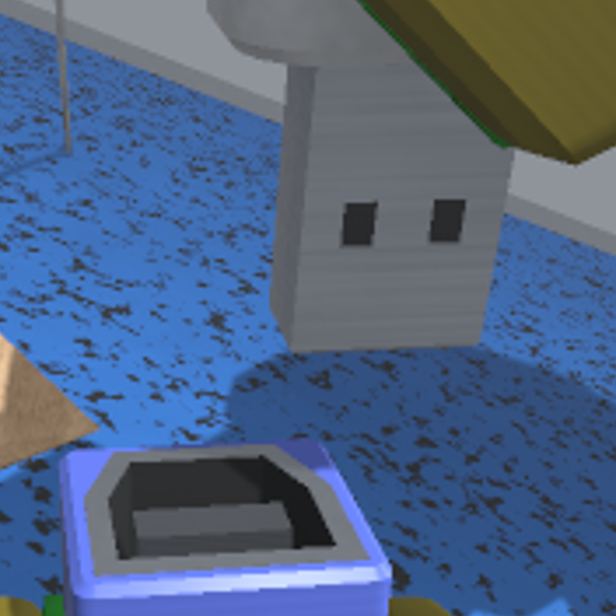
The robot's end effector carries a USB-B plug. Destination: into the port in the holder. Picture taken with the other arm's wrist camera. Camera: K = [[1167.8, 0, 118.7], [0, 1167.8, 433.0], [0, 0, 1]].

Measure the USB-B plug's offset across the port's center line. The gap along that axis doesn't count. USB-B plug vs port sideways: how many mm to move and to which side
5.8 mm, left
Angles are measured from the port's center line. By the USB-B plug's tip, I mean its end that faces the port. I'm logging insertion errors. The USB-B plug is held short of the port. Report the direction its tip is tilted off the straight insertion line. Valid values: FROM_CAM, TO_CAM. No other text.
FROM_CAM
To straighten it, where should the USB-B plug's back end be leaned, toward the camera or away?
It should be leaned away from the camera.
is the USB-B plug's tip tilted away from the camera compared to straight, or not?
yes
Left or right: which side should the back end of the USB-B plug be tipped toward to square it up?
Left
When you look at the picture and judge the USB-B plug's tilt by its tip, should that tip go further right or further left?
The tip should go further right.
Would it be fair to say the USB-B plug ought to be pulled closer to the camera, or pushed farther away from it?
pulled
